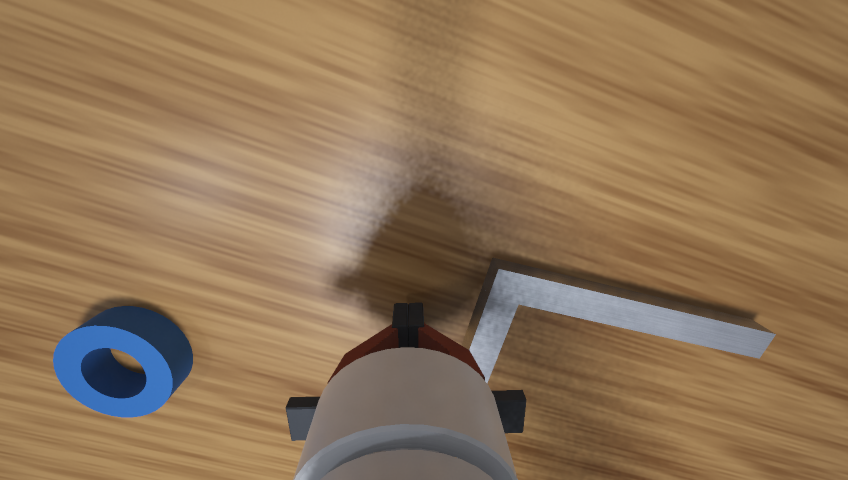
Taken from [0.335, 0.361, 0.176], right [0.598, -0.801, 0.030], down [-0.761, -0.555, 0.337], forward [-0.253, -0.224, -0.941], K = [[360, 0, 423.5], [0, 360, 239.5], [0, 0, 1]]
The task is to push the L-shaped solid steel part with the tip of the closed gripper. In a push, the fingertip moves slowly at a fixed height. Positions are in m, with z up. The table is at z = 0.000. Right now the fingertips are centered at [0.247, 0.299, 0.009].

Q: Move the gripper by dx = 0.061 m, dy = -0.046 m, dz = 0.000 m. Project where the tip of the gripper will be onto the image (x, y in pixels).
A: [548, 286]

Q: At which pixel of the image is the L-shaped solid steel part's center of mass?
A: [582, 321]

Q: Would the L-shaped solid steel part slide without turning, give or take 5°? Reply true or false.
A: false
